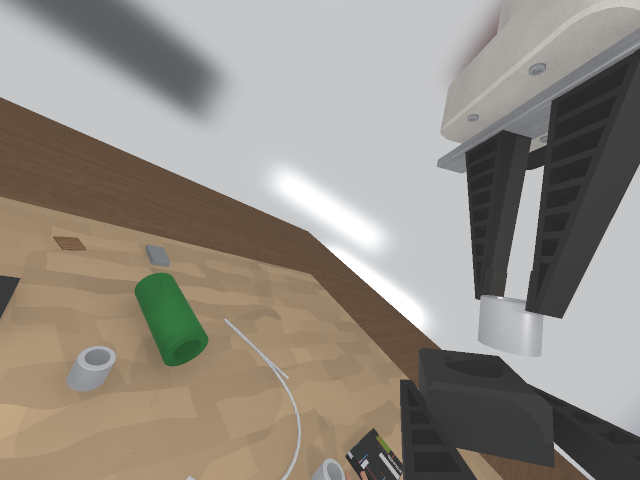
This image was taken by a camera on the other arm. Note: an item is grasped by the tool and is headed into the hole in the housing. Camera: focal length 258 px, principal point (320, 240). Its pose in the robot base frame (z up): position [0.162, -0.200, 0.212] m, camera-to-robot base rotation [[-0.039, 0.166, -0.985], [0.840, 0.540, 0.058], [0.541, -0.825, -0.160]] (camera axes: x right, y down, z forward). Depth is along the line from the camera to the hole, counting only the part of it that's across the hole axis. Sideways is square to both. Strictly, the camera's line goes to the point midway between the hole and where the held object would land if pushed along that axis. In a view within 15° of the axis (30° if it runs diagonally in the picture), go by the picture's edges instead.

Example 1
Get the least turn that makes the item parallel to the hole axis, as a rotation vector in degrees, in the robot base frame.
[5, -1, 1]
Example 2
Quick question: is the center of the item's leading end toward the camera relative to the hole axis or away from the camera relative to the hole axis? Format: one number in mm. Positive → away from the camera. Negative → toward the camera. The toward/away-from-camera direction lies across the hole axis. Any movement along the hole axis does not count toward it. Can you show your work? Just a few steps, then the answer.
Leading end at (507, 346), hole at (472, 365)
Gap along the axis ≈ 6.7 mm
Pushed straight in, it lands at (508, 363)
Its miss has a component of 9.2 px away from the camera
Scale that way ≈ 0.84 px/mm
Offset = 9.2 / 0.84 = 11.0 mm
Answer: 11.0
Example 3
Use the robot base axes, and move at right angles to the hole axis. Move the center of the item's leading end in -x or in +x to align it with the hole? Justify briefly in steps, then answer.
Move right ≈ -12.1 mm, along [0.50, 0.66, 0.56]
Move away from the camera ≈ -11.0 mm, along [-0.83, 0.54, 0.11]
x: -12.1 × 0.5 + -11.0 × -0.83 = 3.1 mm
Answer: +x
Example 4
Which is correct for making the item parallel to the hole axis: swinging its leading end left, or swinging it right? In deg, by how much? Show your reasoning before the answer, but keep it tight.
Leading end at (507, 346)
10 mm back along its center line: (509, 321)
If it were straight, that would be at (507, 321)
The difference has a component of 2.3 px right
At about 3.01 px/mm, that's 2.3 / 3.01 = 0.8 mm
Its tail end leans asin(0.8 / 10) = 5° that way, so its leading end points left
Answer: right, 5°
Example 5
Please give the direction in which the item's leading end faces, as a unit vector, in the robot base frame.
[0.23, 0.44, -0.87]
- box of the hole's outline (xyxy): [442, 354, 505, 377]
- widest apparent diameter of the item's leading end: 65 px
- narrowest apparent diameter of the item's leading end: 11 px
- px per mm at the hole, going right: 3.0
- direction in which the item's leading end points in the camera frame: [-0.10, 0.99, -0.06]
